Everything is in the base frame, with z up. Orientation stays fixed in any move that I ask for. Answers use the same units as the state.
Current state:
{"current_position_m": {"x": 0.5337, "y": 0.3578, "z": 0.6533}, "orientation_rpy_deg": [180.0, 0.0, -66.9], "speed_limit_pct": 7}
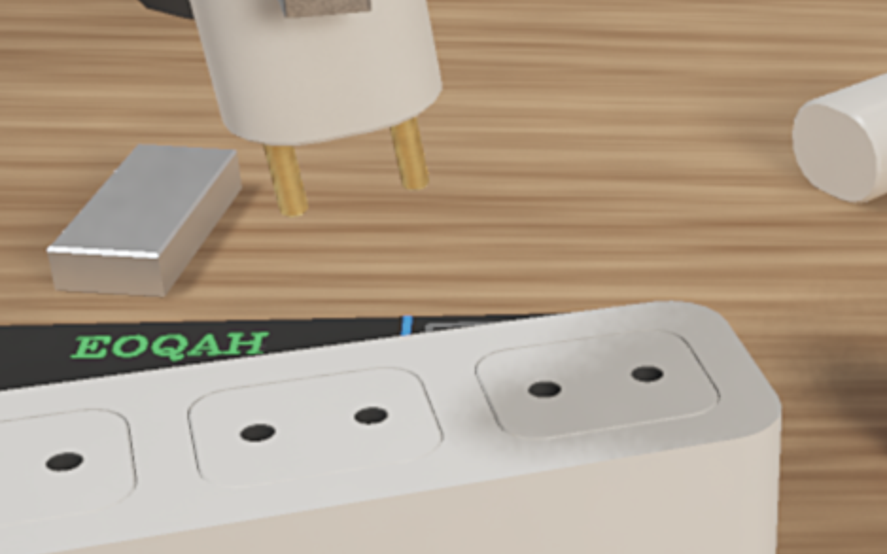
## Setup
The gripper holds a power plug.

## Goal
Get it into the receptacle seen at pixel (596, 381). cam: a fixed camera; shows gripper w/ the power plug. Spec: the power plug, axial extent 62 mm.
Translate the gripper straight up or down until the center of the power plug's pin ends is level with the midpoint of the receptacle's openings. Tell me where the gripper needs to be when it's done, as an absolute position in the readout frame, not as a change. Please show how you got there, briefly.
Now at {"x": 0.5337, "y": 0.3578, "z": 0.6533}
Move by {"x": 0.0000, "y": 0.0000, "z": -0.0452}
x: 0.5337 + 0.0000 = 0.5337
y: 0.3578 + 0.0000 = 0.3578
z: 0.6533 - 0.0452 = 0.6081
Answer: {"x": 0.5337, "y": 0.3578, "z": 0.6081}
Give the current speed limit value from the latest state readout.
7%
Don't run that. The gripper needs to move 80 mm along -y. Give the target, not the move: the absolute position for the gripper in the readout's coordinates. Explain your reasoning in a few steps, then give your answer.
Now at {"x": 0.5337, "y": 0.3578, "z": 0.6533}
Move by {"x": 0.0000, "y": -0.0800, "z": 0.0000}
x: 0.5337 + 0.0000 = 0.5337
y: 0.3578 - 0.0800 = 0.2778
z: 0.6533 + 0.0000 = 0.6533
Answer: {"x": 0.5337, "y": 0.2778, "z": 0.6533}
